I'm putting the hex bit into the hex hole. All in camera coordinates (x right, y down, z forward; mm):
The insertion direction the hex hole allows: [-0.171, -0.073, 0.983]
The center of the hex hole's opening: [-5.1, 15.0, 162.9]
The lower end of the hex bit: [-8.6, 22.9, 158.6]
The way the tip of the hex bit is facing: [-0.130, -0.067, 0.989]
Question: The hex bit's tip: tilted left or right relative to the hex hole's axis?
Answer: right

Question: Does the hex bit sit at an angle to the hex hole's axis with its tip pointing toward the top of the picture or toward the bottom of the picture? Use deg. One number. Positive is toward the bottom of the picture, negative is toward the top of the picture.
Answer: 0

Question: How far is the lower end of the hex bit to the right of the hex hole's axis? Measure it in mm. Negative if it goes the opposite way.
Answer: -4.3

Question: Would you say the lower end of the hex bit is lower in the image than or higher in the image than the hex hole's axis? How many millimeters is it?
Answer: 7.6 mm lower
